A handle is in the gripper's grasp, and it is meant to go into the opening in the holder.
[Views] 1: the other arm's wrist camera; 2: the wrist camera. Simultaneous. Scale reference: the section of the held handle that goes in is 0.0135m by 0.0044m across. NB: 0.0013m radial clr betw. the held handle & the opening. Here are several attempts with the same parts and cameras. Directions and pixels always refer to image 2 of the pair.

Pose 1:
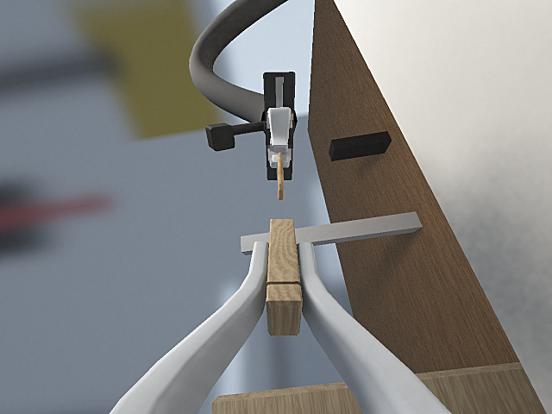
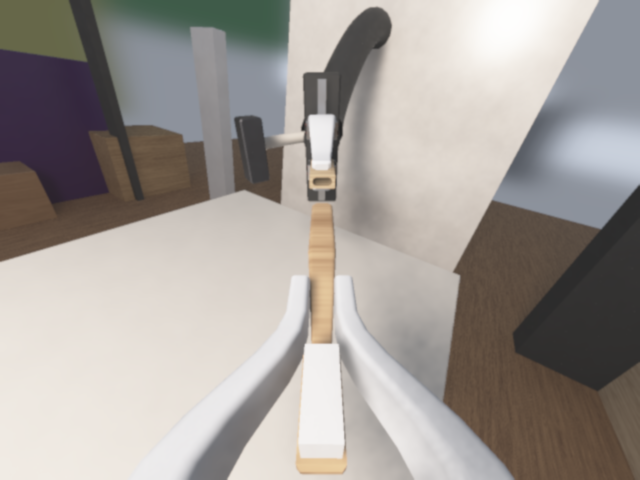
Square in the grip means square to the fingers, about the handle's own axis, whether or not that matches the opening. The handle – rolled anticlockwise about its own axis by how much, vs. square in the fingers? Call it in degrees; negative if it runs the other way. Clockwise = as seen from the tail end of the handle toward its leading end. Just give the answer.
0
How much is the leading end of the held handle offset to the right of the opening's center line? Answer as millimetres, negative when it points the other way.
0.0
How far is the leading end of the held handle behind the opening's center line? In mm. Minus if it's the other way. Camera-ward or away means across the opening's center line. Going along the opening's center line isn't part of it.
0.0
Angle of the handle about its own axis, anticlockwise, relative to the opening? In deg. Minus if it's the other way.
0
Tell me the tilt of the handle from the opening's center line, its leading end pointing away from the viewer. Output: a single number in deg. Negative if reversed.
0
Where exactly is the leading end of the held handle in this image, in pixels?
[322, 204]
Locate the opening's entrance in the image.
[322, 181]
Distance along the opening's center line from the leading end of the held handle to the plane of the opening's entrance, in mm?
41.5 mm

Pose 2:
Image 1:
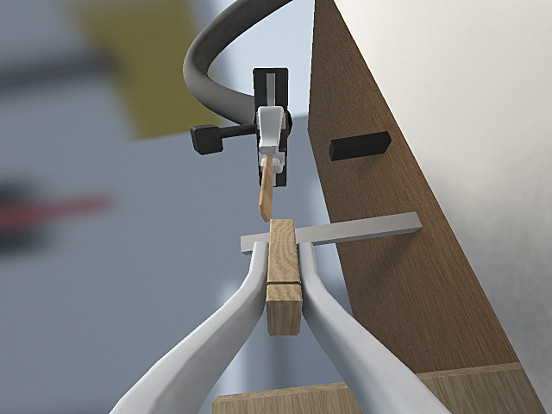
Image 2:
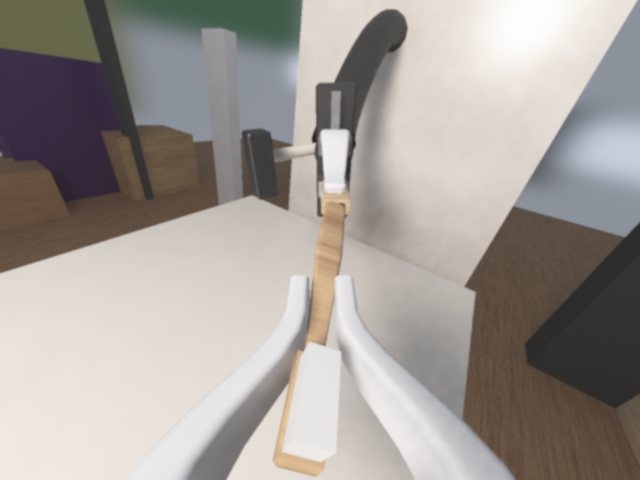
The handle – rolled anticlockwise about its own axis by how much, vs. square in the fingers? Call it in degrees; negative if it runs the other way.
-20
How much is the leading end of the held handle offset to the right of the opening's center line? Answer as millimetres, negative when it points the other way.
0.3
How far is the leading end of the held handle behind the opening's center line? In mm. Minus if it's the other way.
-9.8
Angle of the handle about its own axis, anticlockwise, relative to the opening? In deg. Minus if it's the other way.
-20
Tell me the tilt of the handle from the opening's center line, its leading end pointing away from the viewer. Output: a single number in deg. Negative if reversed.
0
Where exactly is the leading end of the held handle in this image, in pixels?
[335, 204]
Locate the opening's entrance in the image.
[335, 207]
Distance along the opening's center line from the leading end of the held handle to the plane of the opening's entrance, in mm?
15.0 mm

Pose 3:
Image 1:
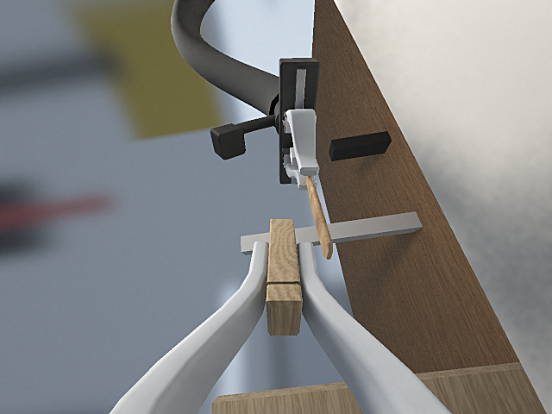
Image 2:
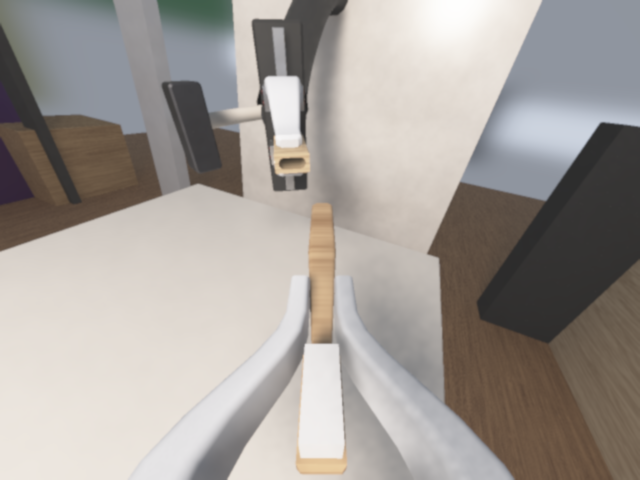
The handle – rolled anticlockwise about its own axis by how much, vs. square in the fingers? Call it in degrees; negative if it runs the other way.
0
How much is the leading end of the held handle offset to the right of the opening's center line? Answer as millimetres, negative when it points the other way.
11.7
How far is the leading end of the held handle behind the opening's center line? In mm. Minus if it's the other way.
30.7
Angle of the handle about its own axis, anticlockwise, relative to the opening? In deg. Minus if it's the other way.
0
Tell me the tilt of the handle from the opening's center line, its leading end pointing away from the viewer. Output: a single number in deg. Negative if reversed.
4
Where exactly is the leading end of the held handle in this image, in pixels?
[322, 204]
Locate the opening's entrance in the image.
[292, 163]
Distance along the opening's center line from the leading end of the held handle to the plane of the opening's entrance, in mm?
2.3 mm

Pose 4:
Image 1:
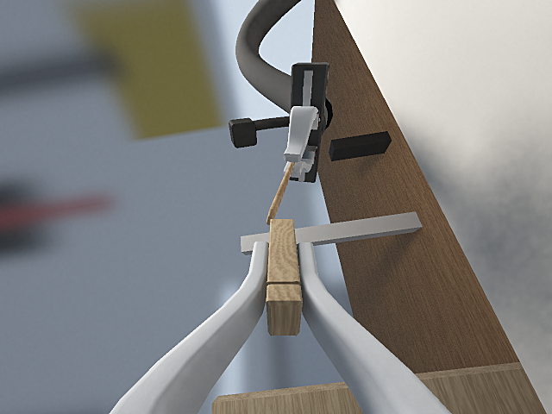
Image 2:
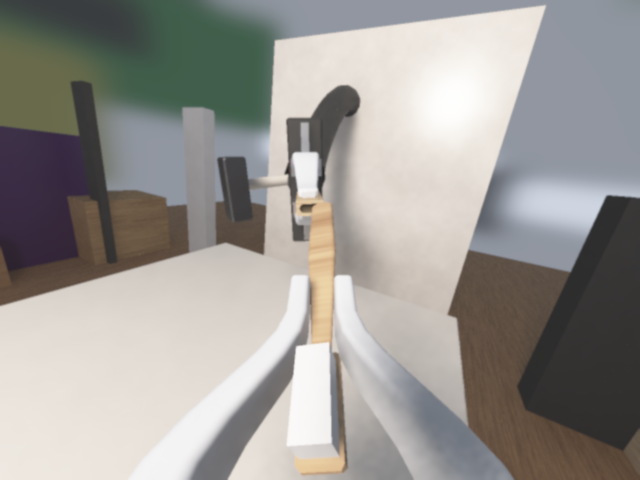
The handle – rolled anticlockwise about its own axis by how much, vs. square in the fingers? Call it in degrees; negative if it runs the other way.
13
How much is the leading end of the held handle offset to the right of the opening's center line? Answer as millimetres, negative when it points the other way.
7.5
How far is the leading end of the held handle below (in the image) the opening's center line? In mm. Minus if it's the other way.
-7.6
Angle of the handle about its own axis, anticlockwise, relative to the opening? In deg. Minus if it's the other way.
13
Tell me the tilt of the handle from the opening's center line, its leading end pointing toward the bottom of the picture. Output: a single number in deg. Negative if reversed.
-14
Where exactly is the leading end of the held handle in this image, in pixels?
[322, 204]
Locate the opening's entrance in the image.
[310, 208]
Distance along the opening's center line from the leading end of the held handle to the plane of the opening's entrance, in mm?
22.1 mm

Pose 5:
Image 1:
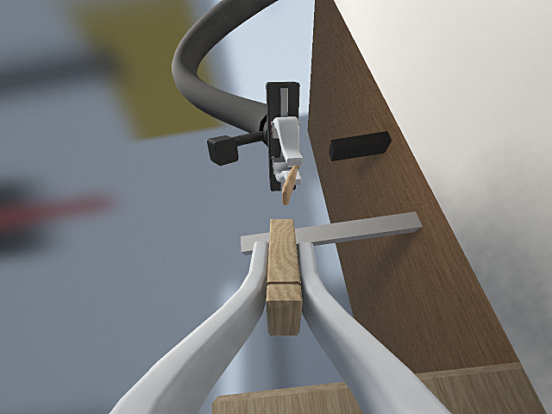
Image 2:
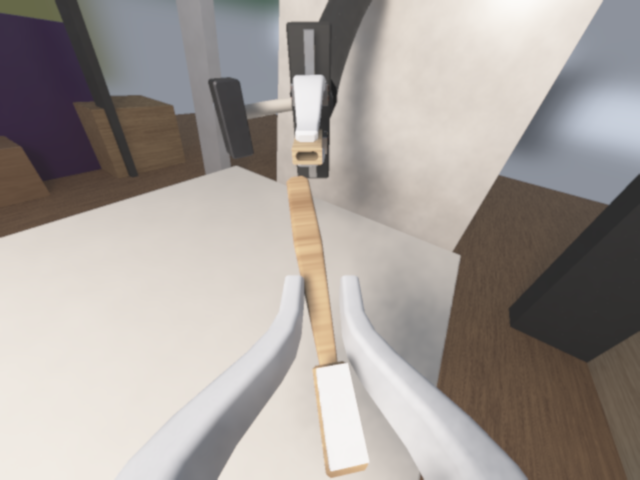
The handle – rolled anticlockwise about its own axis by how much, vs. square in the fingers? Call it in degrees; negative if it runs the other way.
-1
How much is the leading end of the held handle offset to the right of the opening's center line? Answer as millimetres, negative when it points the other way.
-4.1
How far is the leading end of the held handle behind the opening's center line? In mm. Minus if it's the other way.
3.1
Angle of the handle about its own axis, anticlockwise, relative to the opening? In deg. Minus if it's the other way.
0
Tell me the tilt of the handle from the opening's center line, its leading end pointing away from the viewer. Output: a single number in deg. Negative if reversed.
-7
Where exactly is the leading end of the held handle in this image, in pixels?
[297, 178]
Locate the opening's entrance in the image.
[307, 156]
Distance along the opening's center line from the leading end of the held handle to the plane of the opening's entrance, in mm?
29.6 mm
